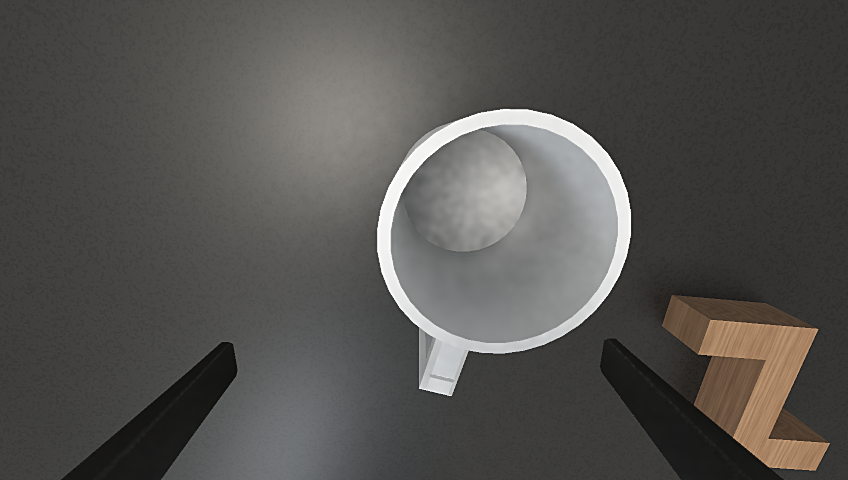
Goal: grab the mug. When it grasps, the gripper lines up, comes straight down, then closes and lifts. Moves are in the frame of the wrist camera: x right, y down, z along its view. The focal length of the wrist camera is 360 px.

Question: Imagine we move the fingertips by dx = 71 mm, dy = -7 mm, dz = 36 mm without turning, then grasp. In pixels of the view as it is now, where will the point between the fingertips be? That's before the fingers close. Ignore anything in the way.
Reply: (602, 308)

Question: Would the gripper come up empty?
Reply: Yes

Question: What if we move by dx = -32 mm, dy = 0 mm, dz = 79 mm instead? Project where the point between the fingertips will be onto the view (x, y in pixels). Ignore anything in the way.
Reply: (358, 305)

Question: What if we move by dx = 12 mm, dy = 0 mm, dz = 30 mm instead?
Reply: (453, 330)

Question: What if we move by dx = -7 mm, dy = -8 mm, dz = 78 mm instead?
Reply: (407, 289)

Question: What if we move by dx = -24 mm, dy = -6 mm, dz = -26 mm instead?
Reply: (306, 368)

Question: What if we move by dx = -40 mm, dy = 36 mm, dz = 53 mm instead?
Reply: (328, 399)

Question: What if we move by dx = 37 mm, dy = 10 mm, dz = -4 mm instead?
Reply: (553, 395)

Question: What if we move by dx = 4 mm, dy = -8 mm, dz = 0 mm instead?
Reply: (435, 328)

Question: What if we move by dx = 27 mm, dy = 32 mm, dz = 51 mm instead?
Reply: (485, 392)
